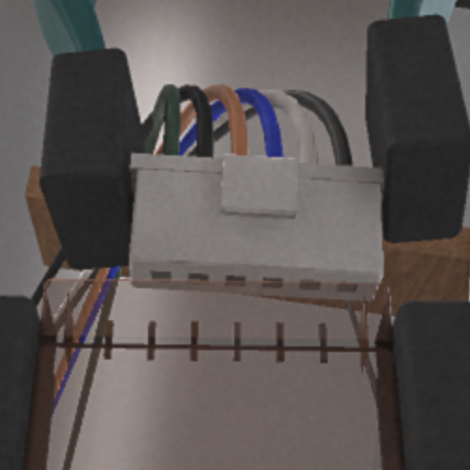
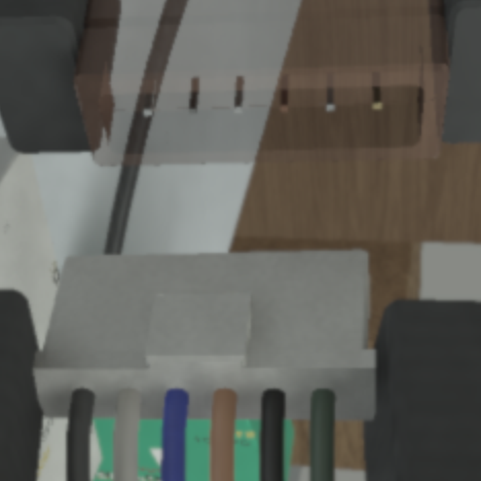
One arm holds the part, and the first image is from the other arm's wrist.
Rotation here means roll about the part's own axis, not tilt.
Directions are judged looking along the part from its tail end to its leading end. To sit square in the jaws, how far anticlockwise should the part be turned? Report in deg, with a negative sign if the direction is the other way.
-8
